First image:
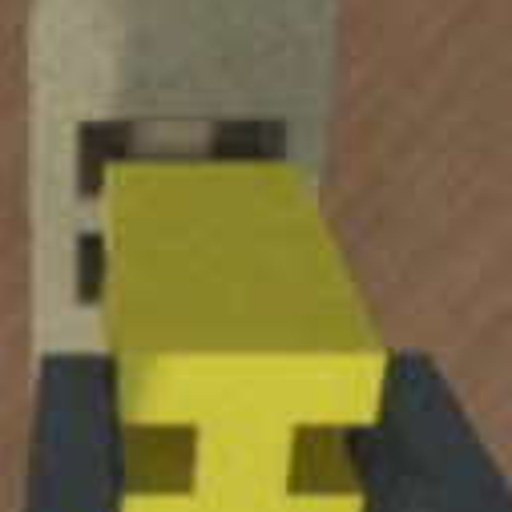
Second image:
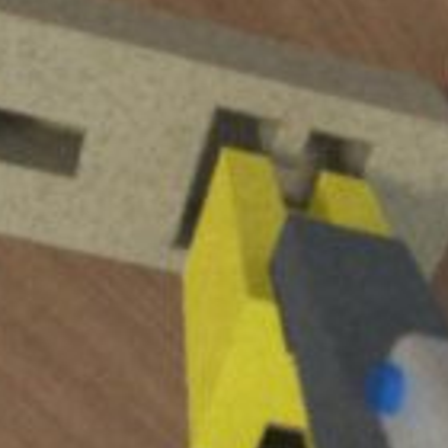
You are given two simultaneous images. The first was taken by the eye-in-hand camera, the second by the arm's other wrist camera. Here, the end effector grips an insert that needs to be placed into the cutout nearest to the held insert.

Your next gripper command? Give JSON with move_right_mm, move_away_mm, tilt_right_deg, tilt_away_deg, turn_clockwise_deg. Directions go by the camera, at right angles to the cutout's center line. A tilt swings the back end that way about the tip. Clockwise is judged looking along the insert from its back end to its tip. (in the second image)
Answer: {"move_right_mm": 1.2, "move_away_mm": -1.2, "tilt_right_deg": 0, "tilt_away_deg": 0, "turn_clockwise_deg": 0}
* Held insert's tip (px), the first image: [194, 247]
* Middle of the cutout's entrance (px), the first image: [178, 216]
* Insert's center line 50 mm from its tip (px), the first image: [239, 442]
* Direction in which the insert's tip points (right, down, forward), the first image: [0.00, -0.47, 0.88]
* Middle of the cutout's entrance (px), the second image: [271, 199]
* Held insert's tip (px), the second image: [272, 229]
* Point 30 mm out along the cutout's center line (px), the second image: [289, 274]
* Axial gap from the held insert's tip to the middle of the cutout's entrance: 10.3 mm
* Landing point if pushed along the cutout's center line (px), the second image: [267, 206]
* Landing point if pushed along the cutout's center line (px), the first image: [188, 218]
